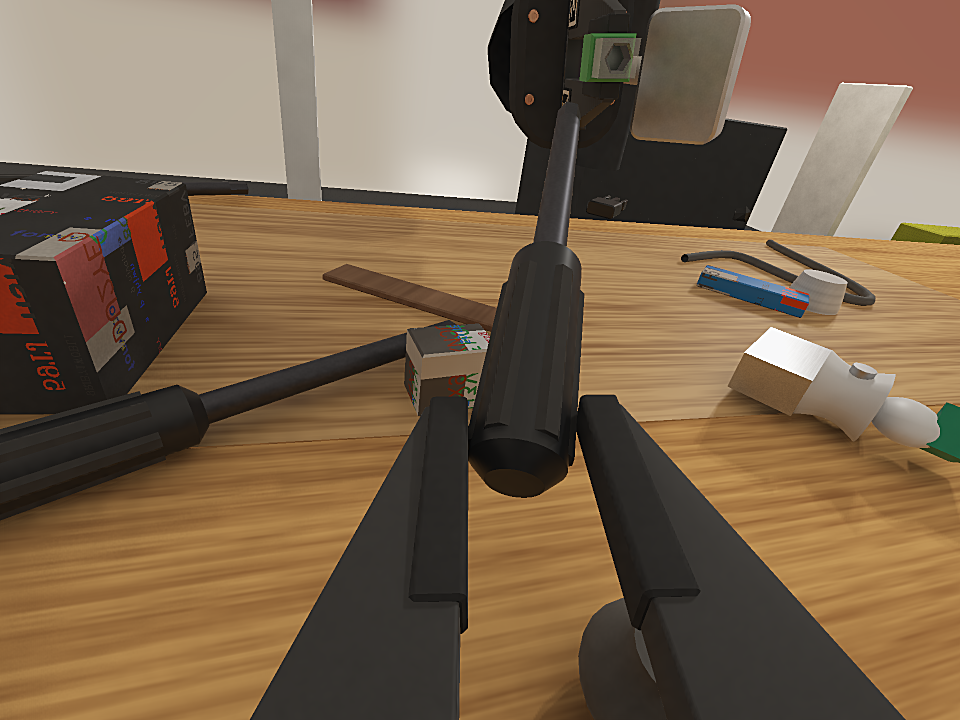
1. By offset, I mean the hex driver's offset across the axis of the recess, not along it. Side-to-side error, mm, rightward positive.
-17.3 mm
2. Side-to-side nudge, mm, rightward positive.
17.3 mm
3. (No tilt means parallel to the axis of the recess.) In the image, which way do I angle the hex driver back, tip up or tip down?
Tip down
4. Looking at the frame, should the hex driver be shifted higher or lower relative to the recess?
Higher
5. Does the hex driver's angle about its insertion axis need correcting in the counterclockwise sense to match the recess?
Yes.
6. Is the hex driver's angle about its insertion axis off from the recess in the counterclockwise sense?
No.
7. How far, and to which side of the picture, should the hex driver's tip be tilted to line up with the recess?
12° to the left
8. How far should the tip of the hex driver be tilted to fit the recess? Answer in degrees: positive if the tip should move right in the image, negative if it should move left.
-12°
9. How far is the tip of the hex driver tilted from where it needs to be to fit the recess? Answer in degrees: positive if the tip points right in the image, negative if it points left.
+12°
